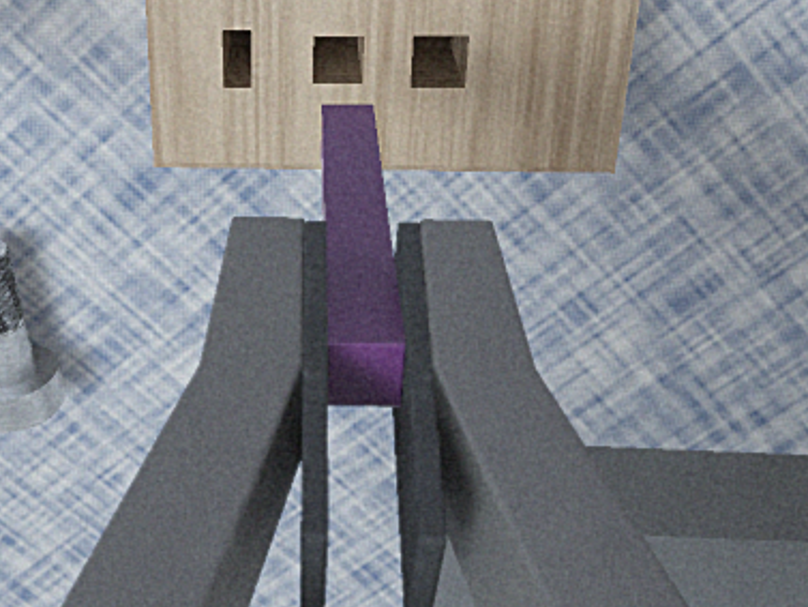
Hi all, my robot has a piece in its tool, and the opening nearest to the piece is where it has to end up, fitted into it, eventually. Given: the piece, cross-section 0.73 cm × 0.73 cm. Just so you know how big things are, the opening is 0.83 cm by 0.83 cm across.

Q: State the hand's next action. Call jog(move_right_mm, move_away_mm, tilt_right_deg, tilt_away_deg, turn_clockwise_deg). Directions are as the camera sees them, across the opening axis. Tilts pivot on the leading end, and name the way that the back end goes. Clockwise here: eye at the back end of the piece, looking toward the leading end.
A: jog(-0.4, 0.0, 0, 0, 0)
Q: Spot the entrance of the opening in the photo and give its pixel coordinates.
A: [338, 60]
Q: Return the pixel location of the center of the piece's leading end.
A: [346, 127]
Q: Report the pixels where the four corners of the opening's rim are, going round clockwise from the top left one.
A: [313, 36], [364, 36], [362, 84], [312, 83]
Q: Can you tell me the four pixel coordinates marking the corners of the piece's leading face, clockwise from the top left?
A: [321, 103], [373, 103], [371, 150], [320, 150]
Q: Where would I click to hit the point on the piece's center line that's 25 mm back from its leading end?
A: [352, 207]
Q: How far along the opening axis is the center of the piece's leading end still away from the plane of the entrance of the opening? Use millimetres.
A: 27.8 mm
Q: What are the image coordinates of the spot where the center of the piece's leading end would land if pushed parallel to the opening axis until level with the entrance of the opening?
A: [341, 60]
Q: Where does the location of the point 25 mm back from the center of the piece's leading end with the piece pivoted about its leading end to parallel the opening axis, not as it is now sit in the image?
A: [353, 208]
